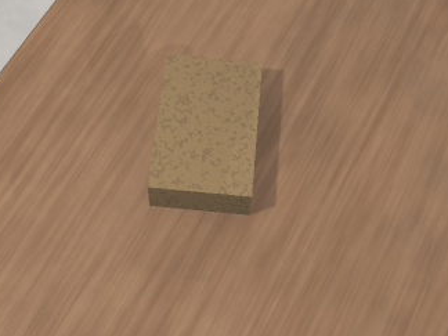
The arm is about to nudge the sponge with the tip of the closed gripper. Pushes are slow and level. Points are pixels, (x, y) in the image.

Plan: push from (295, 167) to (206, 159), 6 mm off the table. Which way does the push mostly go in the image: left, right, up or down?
left

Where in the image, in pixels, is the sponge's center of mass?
(207, 132)

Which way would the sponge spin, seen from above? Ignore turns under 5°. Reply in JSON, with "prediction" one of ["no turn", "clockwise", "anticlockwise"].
{"prediction": "clockwise"}
